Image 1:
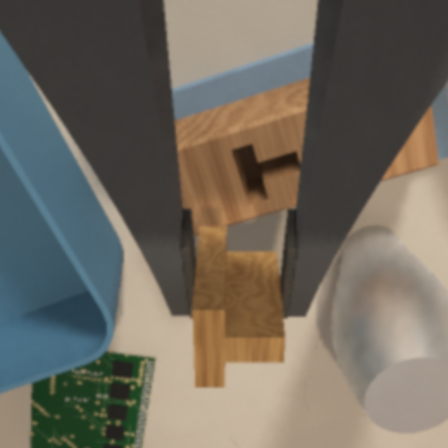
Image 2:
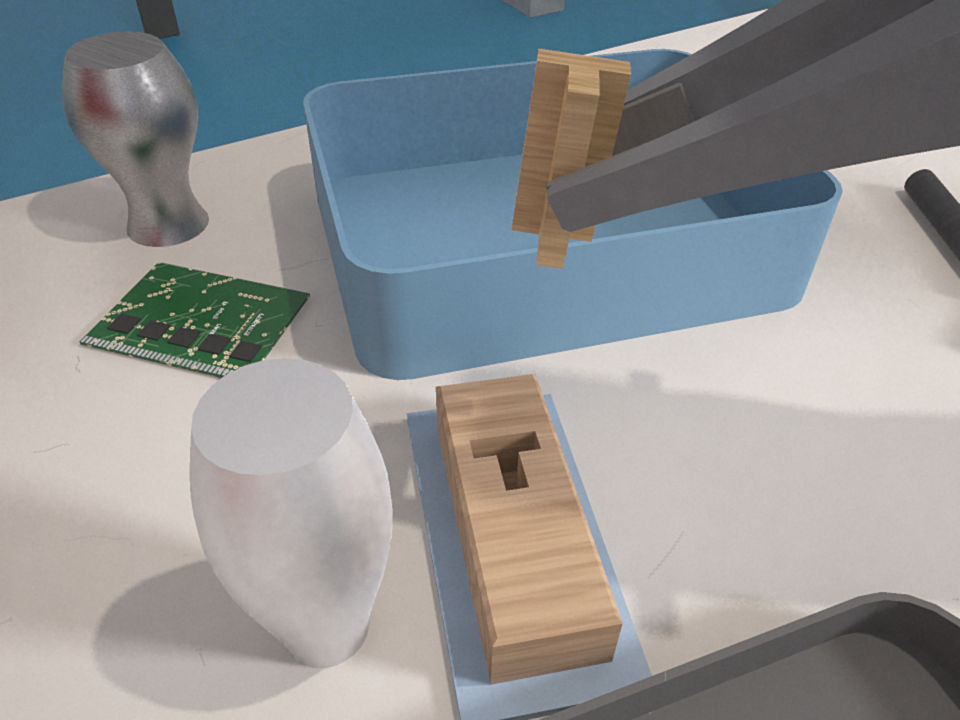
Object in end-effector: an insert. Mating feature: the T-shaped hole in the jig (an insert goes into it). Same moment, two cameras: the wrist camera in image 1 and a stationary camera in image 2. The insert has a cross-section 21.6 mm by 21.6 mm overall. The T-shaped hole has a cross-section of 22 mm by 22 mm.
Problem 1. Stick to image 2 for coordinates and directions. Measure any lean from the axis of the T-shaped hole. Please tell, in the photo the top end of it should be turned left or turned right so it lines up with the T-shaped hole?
left
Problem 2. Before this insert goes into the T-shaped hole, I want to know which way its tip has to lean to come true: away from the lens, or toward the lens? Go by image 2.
Away from the lens
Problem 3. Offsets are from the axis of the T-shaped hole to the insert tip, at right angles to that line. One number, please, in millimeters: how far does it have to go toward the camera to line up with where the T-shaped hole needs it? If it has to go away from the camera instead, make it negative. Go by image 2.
+13.6 mm
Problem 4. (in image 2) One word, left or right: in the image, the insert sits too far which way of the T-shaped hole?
right
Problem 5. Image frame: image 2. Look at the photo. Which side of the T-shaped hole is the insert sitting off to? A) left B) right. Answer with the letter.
B
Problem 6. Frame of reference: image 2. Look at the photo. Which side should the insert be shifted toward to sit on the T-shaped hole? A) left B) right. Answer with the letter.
A
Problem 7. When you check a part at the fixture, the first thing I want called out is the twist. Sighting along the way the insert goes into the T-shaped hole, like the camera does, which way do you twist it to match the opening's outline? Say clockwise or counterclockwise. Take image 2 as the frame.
counterclockwise
